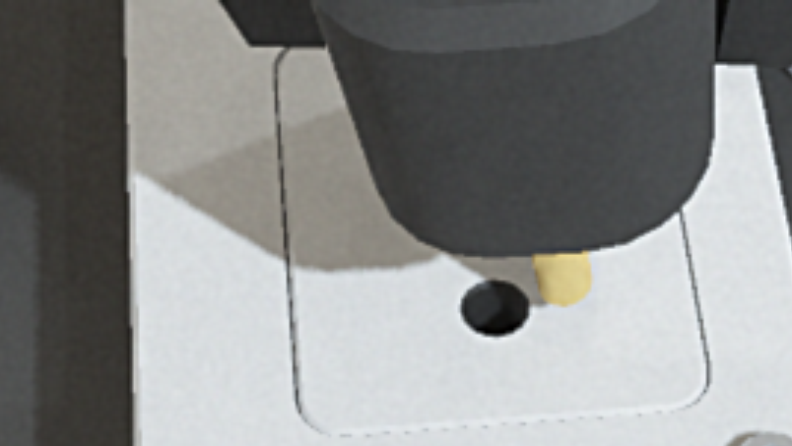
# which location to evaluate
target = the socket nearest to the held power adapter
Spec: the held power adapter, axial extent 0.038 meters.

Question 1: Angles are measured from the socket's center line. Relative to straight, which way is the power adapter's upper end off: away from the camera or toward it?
Its upper end is off toward the camera.

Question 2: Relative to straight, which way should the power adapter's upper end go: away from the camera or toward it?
Its upper end should go away from the camera.

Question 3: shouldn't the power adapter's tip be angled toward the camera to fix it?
yes

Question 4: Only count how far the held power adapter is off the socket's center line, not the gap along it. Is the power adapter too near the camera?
No

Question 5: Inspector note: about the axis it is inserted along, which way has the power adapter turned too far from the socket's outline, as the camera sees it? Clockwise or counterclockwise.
clockwise

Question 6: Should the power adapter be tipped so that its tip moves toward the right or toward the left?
Its tip should move toward the left.

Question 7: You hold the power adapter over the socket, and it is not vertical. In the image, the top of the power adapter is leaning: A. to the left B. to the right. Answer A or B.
A

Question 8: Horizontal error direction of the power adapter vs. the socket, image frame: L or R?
R
